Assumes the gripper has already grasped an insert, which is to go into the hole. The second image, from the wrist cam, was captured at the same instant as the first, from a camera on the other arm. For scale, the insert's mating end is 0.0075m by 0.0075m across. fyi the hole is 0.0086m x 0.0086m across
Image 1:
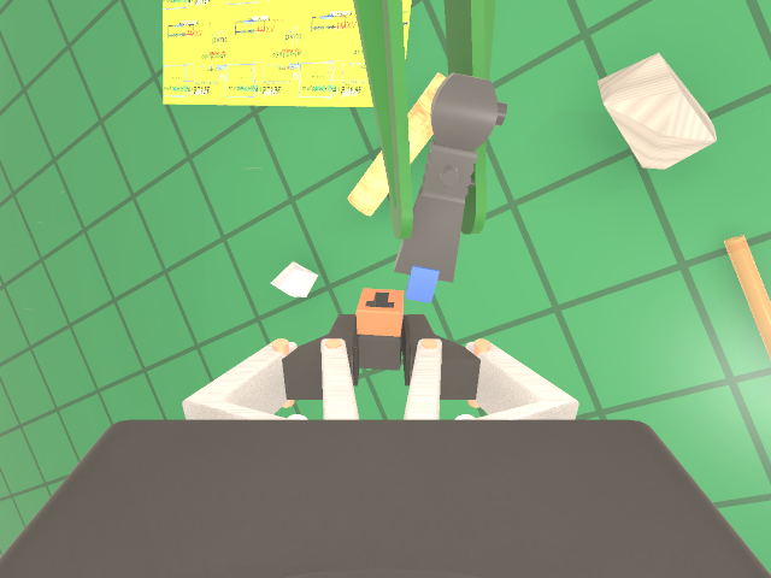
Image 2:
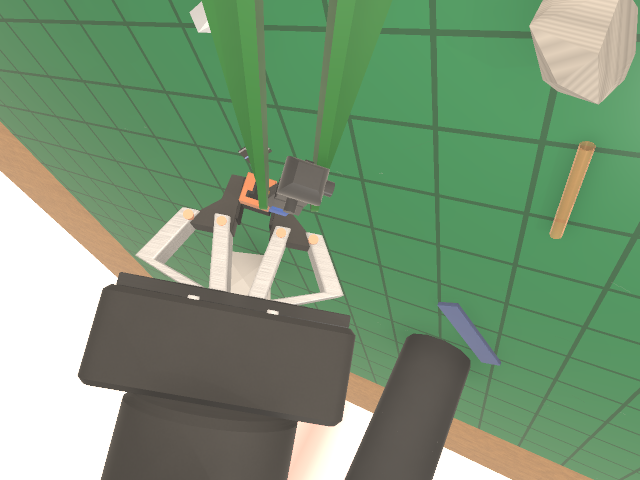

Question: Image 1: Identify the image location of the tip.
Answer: (417, 295)
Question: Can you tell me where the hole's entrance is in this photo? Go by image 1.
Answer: (380, 299)
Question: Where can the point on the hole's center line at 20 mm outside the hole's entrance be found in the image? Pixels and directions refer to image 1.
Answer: (380, 240)
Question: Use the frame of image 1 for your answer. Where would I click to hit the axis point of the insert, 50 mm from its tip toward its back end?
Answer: (461, 114)
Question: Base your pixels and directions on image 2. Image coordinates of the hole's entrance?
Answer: (257, 190)
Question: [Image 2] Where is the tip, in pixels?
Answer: (278, 206)
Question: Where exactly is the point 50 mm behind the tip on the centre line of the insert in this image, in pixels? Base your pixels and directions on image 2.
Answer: (303, 181)
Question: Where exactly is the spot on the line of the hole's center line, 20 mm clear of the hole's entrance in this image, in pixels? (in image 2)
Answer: (254, 179)
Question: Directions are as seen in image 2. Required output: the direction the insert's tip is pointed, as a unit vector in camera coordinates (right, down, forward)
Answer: [-0.25, 0.08, 0.97]
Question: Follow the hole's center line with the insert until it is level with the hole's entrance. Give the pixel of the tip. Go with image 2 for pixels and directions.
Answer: (279, 207)
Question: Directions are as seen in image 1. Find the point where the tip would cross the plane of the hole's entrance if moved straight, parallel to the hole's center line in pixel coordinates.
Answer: (417, 309)
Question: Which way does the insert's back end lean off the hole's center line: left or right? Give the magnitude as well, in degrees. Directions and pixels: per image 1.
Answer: right, 10°
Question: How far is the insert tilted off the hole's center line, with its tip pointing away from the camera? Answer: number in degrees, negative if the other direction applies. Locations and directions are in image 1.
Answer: -2
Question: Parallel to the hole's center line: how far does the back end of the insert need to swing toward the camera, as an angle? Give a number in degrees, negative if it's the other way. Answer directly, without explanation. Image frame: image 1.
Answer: 2
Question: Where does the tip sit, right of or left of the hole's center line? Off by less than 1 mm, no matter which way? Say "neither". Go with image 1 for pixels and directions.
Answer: right
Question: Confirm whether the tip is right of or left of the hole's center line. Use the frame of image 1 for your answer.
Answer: right
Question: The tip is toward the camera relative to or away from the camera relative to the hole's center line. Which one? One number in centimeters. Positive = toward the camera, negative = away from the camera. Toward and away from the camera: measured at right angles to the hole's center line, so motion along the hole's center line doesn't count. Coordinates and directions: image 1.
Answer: 0.54
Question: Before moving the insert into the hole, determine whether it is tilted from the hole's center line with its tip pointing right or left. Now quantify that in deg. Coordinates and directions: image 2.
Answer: left, 10°
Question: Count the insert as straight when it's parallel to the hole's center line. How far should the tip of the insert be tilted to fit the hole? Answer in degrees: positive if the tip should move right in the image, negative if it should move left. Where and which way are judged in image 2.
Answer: +10°
